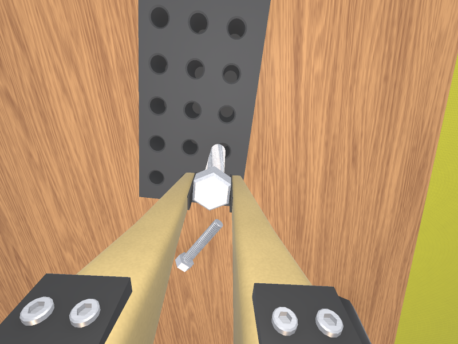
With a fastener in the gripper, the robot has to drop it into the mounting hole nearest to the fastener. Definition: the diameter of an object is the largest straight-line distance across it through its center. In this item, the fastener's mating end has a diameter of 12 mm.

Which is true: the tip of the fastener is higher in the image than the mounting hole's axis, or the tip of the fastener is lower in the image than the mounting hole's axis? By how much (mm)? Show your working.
Tip at (218, 150), mounting hole at (222, 151)
Gap along the axis ≈ 10.4 mm
Pushed straight in, it lands at (218, 148)
Its miss has a component of 3.5 px toward the top of the picture
Scale that way ≈ 1.15 px/mm
Offset = 3.5 / 1.15 = 3.0 mm
So: 3.0 mm higher
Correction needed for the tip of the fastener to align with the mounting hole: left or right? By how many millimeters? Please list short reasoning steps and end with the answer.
Tip at (218, 150), mounting hole at (222, 151)
Gap along the axis ≈ 10.4 mm
Pushed straight in, it lands at (218, 148)
Its miss has a component of 4.1 px left
Scale that way ≈ 1.17 px/mm
Offset = 4.1 / 1.17 = 3.5 mm
So: 3.5 mm right
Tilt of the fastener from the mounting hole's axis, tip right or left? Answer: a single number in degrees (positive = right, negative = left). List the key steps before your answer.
Tip at (218, 150)
50 mm back along its center line: (214, 174)
If it were straight, that would be at (215, 170)
The difference has a component of 1.0 px left
At about 1.67 px/mm, that's 1.0 / 1.67 = 0.6 mm
Its tail end leans asin(0.6 / 50) = 1° that way, so its tip points right
So: 1
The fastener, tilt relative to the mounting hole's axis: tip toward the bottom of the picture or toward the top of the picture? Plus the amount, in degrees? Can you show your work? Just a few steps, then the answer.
Tip at (218, 150)
50 mm back along its center line: (214, 174)
If it were straight, that would be at (215, 170)
The difference has a component of 3.8 px toward the bottom of the picture
At about 1.58 px/mm, that's 3.8 / 1.58 = 2.4 mm
Its tail end leans asin(2.4 / 50) = 3° that way, so its tip points toward the top of the picture
So: 3 deg up
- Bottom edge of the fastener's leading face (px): (218, 157)
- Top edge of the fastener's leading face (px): (217, 143)
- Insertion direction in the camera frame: [-0.01, -0.32, 0.95]
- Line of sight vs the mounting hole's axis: 14 deg
